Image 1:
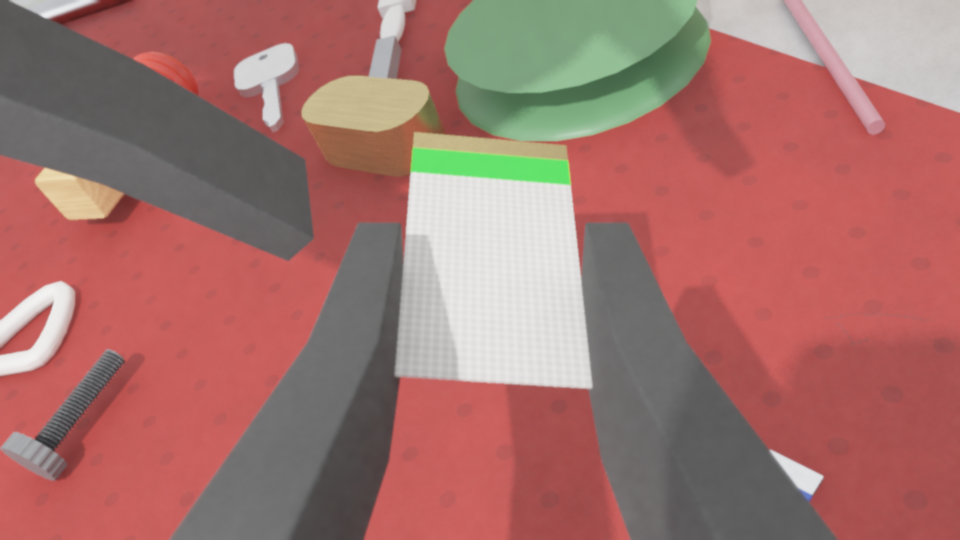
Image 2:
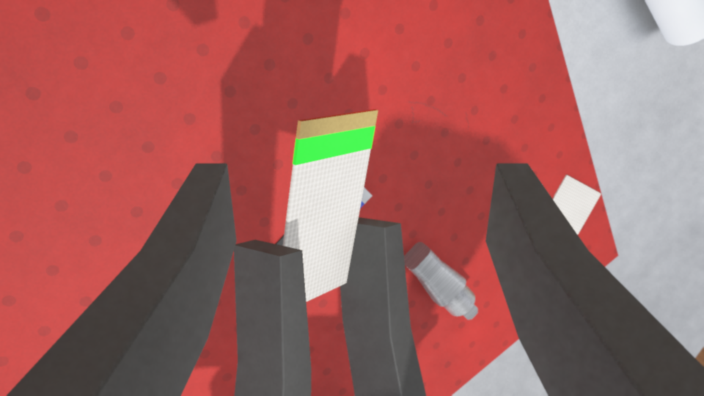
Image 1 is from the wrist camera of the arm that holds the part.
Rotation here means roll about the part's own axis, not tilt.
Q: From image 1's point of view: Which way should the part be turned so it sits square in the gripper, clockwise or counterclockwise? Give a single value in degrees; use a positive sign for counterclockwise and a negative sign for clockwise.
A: 7

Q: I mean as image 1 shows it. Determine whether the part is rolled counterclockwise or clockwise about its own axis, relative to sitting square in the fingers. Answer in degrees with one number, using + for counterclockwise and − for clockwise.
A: -7
